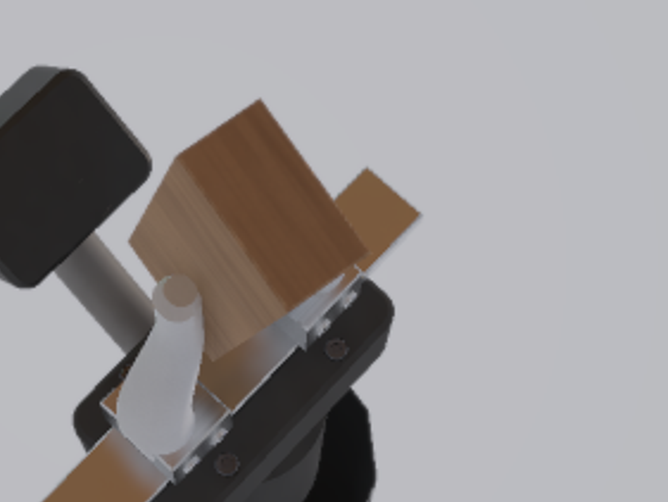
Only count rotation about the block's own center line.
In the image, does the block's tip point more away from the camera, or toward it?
toward
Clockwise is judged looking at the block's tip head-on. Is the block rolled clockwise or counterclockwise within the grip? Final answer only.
clockwise
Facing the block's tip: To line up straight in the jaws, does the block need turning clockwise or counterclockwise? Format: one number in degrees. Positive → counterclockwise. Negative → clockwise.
10.3
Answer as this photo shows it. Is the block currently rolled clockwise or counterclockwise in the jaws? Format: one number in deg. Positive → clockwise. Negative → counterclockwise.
10.3
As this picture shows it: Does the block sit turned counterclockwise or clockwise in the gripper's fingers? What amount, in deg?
clockwise, 10.3°
